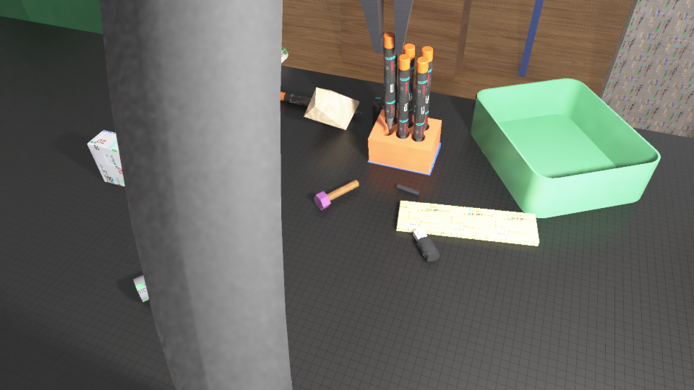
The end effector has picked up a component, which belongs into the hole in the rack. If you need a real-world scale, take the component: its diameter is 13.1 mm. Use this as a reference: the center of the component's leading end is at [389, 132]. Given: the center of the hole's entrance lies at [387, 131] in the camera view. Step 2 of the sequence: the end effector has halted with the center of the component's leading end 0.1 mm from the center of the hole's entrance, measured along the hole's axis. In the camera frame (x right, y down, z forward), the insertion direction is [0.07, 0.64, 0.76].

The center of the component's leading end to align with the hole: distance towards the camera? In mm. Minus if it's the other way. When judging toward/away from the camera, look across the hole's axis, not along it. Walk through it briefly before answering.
Leading end at [389, 132], hole at [387, 131]
Gap along the axis ≈ 0.1 mm
Pushed straight in, it lands at [389, 132]
Its miss has a component of 1.4 px towards the camera
Scale that way ≈ 0.52 px/mm
Offset = 1.4 / 0.52 = 2.7 mm
Final answer: -2.7
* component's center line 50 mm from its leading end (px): [389, 102]
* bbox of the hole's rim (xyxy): [380, 126, 393, 135]
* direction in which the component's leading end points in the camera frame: [0.07, 0.64, 0.76]
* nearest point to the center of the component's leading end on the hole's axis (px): [387, 131]
